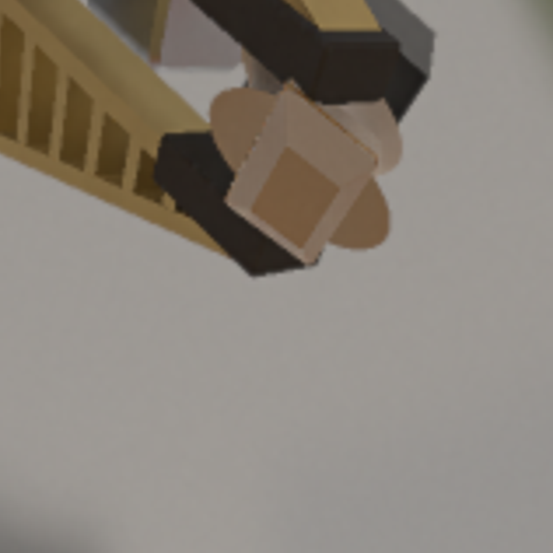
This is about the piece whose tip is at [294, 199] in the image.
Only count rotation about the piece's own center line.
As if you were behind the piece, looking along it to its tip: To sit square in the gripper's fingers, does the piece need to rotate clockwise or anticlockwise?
Clockwise
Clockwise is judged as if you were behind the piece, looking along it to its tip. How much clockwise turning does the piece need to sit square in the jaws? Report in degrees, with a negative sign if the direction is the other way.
+14
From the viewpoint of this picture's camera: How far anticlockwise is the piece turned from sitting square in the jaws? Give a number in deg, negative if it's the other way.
-14
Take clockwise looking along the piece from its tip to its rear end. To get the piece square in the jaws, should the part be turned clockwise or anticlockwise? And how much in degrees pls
14° anticlockwise
